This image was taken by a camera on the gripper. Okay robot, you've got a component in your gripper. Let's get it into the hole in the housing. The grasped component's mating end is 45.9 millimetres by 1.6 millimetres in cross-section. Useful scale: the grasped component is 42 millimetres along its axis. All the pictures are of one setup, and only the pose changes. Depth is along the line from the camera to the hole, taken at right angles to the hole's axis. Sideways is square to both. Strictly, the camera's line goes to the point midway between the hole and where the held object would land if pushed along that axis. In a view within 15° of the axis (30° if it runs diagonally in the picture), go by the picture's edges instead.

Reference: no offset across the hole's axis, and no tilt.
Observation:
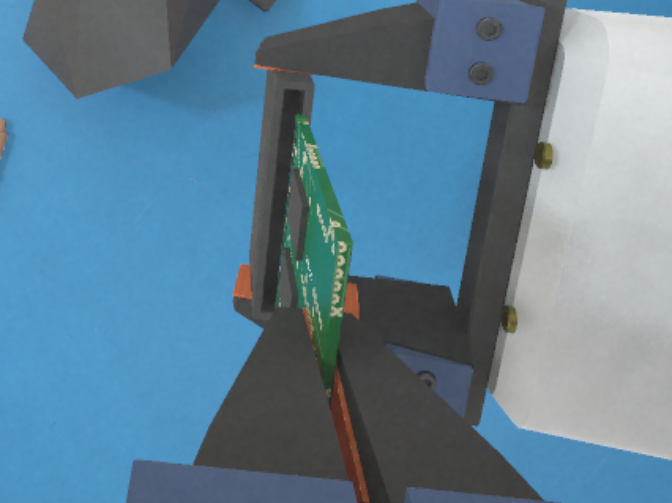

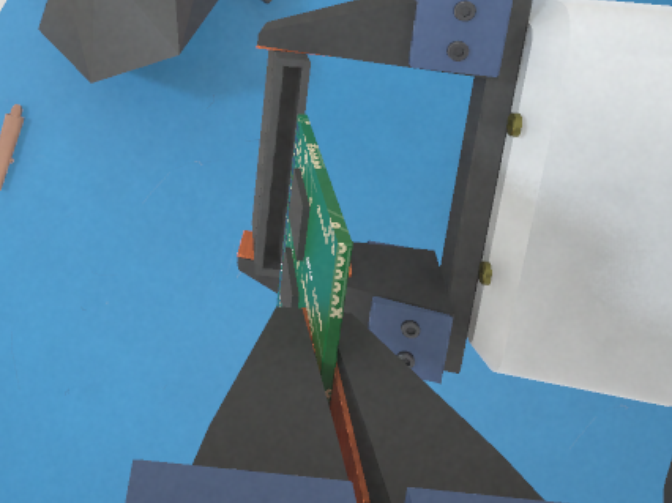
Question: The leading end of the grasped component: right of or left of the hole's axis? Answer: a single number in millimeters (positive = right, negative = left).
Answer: -1

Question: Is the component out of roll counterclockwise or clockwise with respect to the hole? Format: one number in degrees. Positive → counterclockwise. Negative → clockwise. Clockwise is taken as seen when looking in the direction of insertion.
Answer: 0

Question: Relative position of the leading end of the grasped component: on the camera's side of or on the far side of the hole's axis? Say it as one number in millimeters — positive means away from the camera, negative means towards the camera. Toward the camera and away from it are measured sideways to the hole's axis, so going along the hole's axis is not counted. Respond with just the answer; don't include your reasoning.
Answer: 1

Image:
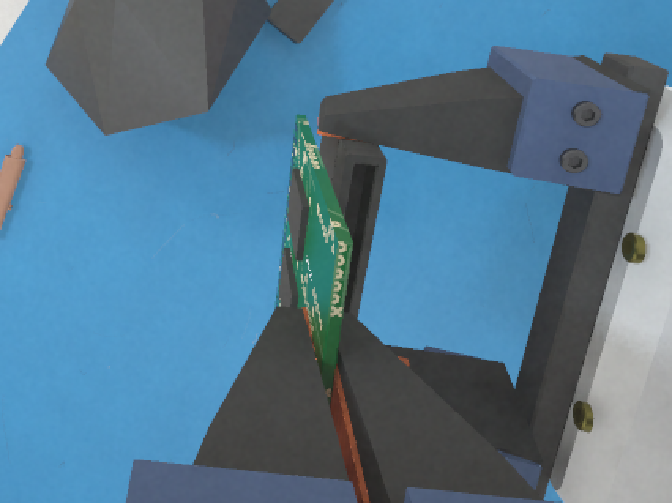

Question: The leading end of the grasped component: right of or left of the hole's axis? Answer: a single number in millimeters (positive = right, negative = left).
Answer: -8

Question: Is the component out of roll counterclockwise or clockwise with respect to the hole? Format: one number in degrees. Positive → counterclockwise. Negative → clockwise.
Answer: 2

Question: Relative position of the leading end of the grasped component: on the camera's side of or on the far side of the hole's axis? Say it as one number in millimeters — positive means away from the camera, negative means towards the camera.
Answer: -13

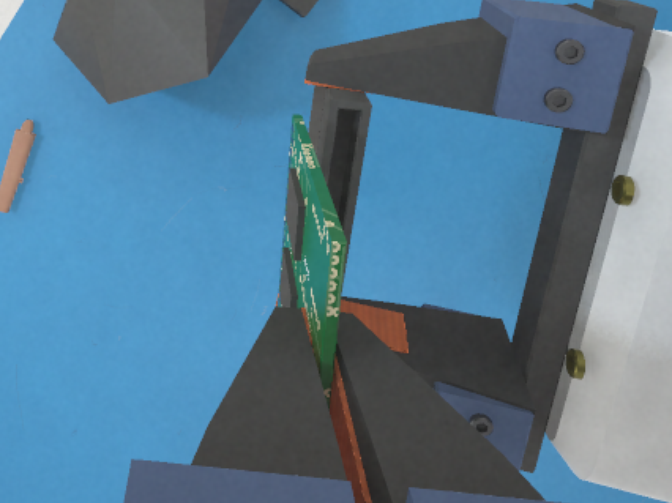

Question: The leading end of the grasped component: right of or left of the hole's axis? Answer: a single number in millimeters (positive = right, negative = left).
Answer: -8

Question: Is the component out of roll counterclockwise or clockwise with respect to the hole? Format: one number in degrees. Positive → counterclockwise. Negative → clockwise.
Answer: 3

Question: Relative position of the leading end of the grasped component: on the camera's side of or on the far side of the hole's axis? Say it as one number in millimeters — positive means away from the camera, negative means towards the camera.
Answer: -3

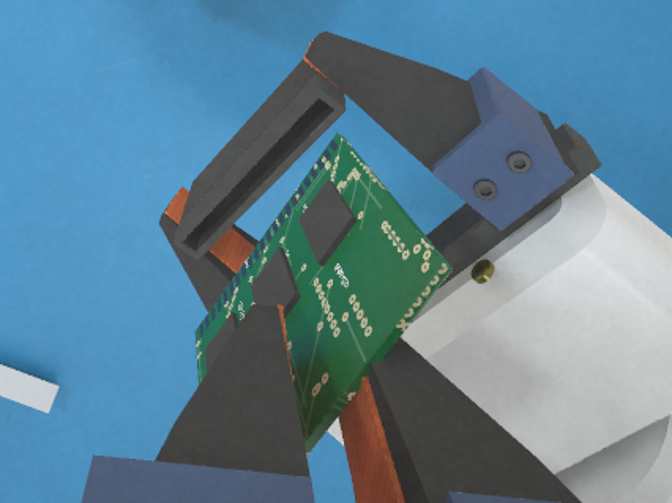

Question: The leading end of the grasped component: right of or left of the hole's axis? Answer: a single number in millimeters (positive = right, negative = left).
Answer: 4

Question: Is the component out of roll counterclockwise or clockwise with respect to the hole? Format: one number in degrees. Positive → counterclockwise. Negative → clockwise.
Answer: 3

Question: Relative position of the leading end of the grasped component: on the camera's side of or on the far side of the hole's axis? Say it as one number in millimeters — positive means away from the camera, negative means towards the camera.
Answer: -2

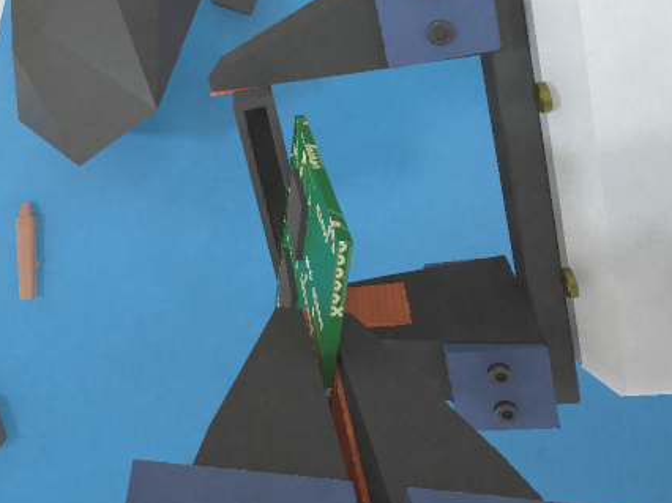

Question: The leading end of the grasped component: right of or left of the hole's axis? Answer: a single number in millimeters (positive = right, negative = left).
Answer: 0

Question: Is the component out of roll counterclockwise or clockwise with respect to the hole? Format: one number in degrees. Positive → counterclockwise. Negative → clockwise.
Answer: -18

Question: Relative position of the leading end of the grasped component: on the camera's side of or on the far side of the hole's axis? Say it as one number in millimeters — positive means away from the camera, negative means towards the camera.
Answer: 0

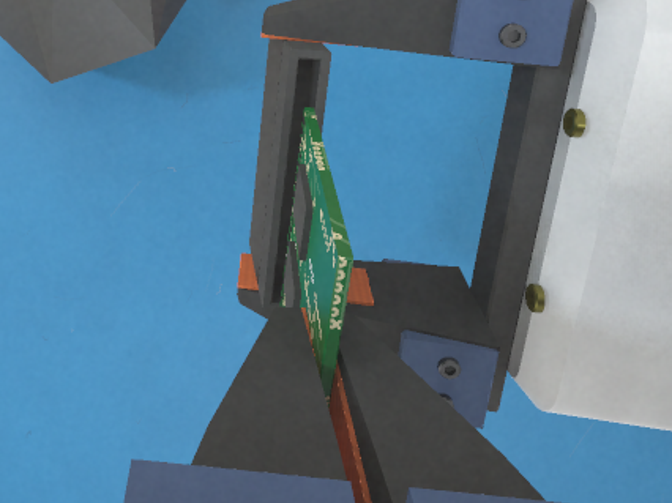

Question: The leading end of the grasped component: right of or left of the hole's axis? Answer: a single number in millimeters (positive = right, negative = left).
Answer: -3

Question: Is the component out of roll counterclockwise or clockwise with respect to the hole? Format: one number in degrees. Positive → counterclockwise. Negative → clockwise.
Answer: 0

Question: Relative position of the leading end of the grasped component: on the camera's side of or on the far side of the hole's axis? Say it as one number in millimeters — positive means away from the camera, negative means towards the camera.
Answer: 5

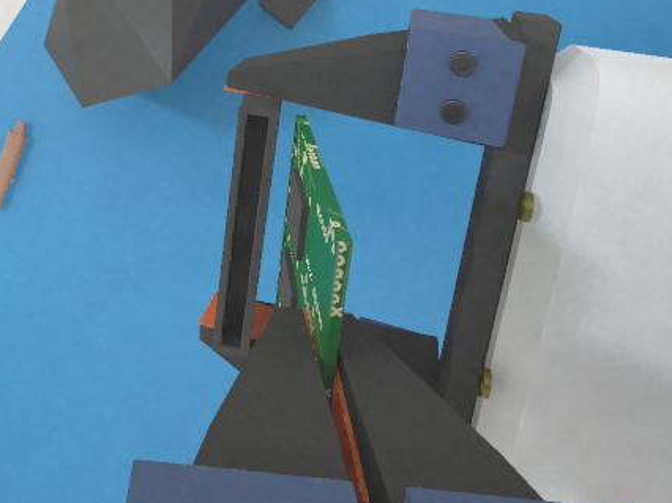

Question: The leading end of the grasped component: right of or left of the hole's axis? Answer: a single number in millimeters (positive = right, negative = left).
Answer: 8

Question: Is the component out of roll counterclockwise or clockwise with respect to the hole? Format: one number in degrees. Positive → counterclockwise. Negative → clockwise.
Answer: 1

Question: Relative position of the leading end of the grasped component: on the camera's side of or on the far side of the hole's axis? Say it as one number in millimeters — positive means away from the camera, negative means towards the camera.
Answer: -4
